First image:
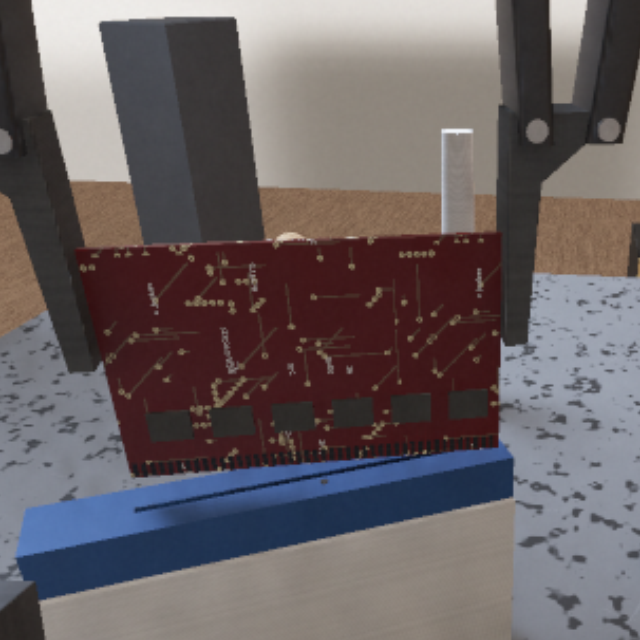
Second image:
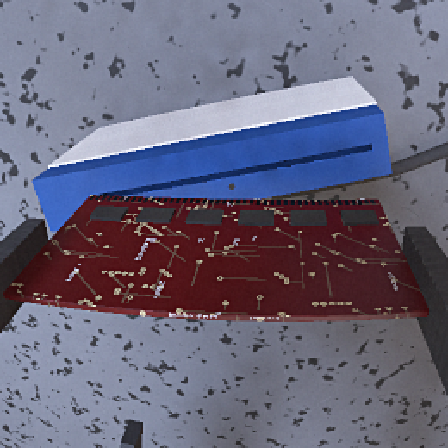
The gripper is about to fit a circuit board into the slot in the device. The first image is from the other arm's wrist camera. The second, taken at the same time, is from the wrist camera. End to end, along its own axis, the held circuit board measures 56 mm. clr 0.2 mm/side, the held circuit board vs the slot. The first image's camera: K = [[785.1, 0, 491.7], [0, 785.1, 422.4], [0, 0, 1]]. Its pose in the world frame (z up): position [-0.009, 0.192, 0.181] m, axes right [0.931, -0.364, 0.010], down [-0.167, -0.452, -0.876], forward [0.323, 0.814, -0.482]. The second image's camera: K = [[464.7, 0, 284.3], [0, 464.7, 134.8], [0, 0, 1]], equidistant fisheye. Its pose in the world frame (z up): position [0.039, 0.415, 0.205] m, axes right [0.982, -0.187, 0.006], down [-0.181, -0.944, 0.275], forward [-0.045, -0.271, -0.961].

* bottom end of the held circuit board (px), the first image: [321, 461]
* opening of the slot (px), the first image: [321, 474]
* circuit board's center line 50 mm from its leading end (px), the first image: [300, 266]
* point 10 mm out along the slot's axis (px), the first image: [317, 441]
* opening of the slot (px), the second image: [229, 174]
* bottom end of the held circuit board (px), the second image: [229, 201]
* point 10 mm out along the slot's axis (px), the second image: [225, 186]
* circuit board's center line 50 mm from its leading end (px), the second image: [205, 299]
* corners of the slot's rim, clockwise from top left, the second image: [104, 193], [365, 145], [366, 151], [106, 199]
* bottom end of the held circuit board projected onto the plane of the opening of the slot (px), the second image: [232, 191]
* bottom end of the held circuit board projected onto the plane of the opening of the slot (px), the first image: [324, 486]
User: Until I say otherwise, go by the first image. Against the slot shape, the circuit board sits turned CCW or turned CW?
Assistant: CW
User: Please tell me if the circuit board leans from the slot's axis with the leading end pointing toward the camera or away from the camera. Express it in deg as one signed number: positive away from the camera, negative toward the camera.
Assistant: 0.0
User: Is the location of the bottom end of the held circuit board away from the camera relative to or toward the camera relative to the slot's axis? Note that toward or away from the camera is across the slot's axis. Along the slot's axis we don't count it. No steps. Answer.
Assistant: toward
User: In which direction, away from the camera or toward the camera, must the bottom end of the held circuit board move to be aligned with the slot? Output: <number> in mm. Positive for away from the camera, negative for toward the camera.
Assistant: 6
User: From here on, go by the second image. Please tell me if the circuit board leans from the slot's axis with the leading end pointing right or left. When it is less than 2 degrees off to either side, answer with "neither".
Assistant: neither
